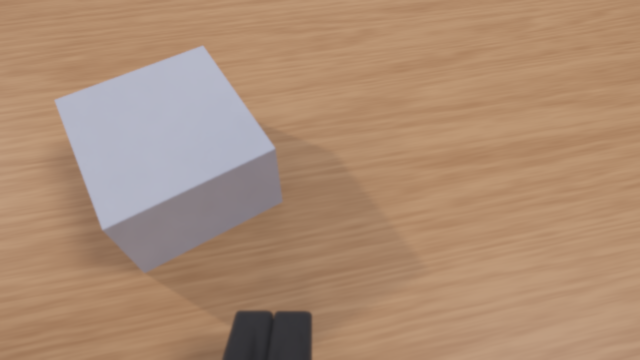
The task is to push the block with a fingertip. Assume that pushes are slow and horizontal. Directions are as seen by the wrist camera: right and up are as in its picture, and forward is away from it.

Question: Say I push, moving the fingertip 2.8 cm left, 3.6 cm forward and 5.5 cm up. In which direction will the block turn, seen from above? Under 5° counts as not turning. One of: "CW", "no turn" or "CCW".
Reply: CCW

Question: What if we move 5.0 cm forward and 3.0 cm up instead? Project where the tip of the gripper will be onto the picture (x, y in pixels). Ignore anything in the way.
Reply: [290, 199]

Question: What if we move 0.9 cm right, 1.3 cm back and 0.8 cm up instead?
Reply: [310, 322]
